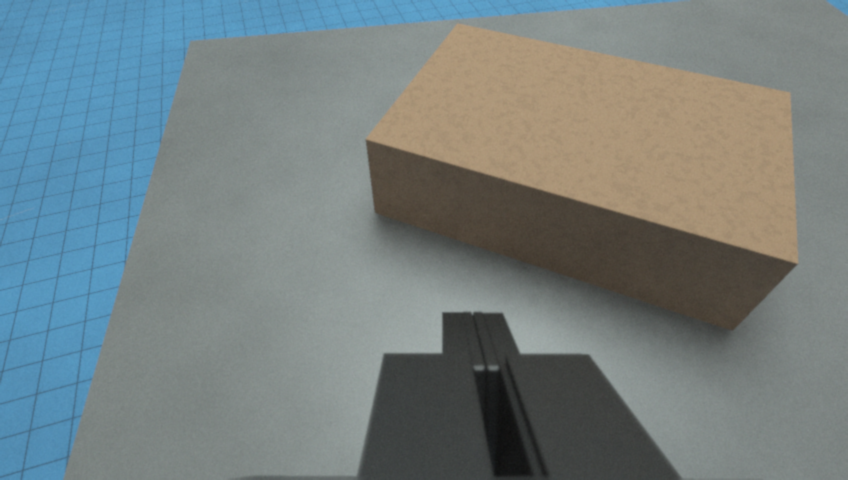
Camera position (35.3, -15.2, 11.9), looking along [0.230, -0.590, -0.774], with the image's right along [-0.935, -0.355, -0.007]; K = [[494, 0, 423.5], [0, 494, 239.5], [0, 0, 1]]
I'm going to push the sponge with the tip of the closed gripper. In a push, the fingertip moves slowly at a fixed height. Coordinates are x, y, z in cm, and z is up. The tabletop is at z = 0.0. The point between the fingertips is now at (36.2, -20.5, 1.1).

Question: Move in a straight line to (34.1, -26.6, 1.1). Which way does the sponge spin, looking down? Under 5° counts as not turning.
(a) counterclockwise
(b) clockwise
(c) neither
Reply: a

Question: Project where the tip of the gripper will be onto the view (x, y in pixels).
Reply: (598, 205)

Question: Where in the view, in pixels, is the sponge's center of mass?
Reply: (575, 154)

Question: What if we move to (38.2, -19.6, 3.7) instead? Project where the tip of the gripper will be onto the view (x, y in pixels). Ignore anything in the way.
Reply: (366, 305)

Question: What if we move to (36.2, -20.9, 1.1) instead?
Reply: (475, 345)

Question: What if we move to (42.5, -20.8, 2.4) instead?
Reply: (236, 240)

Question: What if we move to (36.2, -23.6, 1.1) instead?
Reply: (504, 262)
